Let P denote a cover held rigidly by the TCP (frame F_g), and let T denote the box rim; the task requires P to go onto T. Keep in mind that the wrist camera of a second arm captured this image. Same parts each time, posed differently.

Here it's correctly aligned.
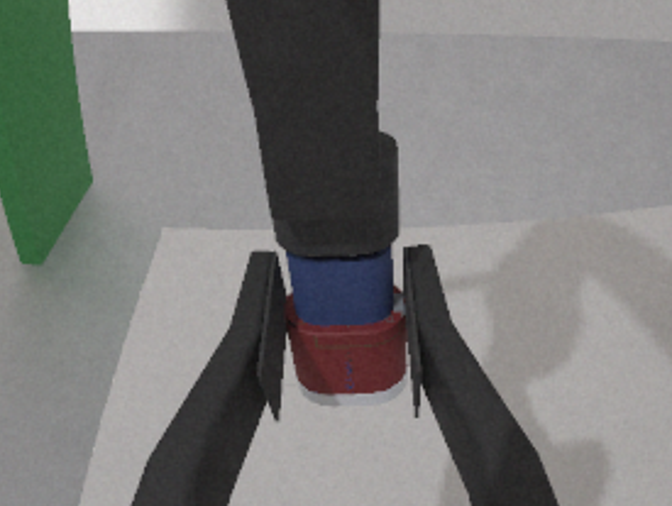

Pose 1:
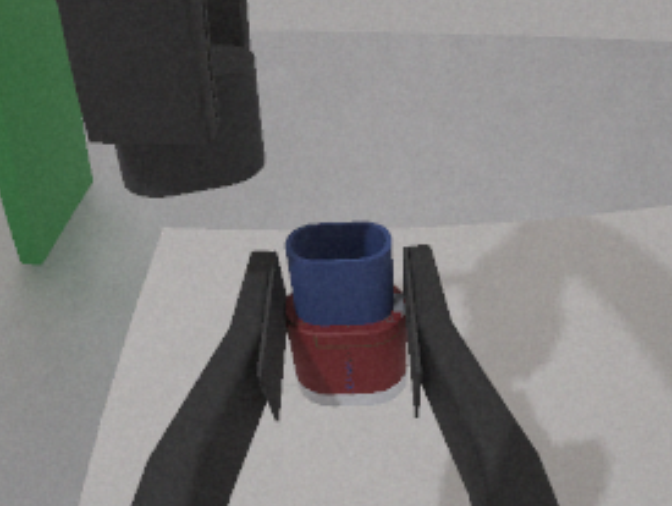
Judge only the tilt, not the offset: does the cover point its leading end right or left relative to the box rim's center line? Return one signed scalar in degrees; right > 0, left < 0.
-1

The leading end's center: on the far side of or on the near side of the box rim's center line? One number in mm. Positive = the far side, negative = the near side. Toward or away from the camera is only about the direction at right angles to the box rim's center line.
-7.0

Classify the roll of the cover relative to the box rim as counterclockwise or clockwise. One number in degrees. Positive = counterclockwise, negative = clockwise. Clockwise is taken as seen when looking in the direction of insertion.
22

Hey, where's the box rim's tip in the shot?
(338, 241)

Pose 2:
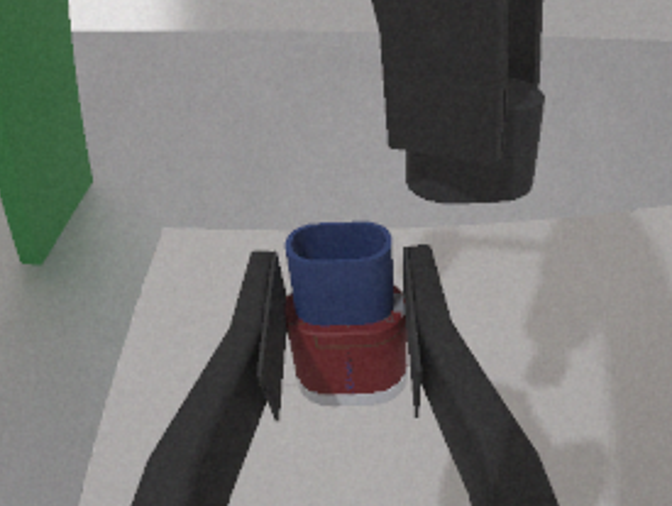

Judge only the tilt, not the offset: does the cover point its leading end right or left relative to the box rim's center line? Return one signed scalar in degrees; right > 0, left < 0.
-3

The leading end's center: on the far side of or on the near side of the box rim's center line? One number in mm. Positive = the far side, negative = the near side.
2.5

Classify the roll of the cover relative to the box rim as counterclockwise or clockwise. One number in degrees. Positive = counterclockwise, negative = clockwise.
0

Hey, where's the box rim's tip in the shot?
(338, 241)

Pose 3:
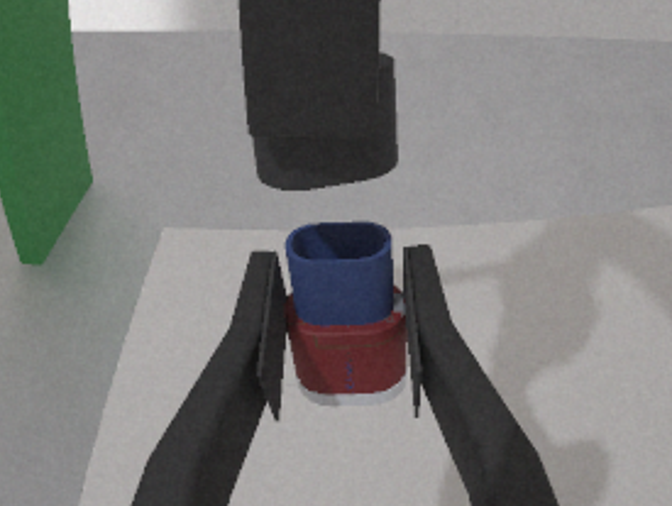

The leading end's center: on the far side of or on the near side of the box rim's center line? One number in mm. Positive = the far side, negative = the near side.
-6.5

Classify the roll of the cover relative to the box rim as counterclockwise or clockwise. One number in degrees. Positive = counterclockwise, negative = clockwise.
16

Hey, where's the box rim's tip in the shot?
(338, 241)

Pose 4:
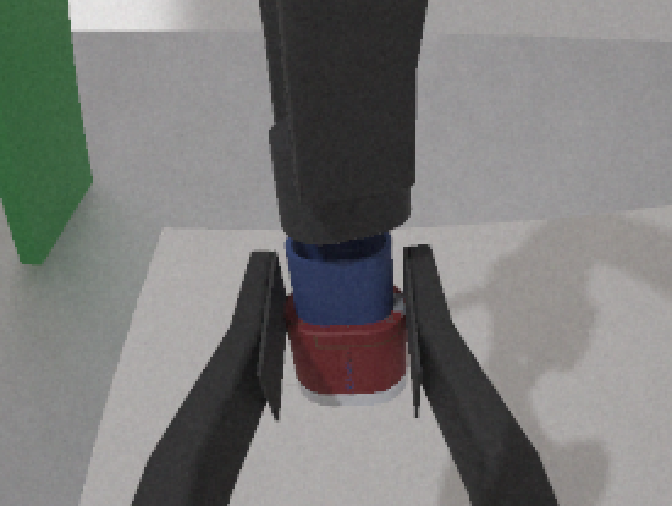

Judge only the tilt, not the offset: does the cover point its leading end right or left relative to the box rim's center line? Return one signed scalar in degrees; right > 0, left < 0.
0

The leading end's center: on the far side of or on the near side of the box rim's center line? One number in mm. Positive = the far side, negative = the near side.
-3.6

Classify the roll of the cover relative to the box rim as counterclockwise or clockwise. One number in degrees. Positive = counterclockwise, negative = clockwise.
16

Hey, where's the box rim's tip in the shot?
(338, 241)

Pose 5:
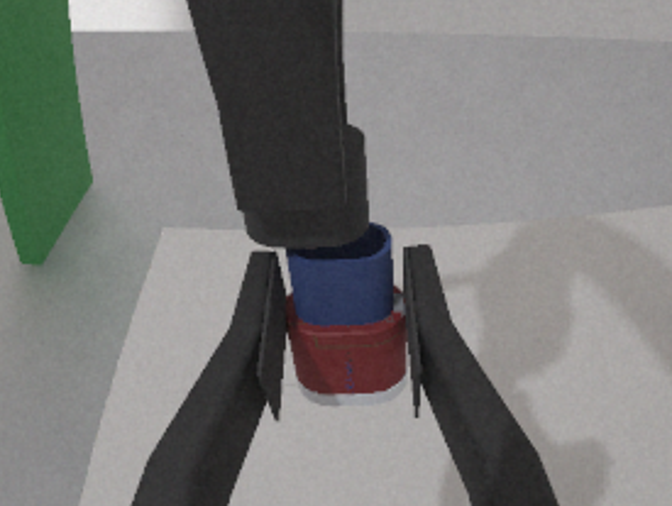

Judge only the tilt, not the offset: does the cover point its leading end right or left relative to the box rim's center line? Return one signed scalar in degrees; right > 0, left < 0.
0

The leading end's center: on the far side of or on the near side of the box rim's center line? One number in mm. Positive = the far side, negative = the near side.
2.2

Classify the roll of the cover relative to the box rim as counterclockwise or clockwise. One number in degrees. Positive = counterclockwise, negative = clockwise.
0

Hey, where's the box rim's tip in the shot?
(338, 241)
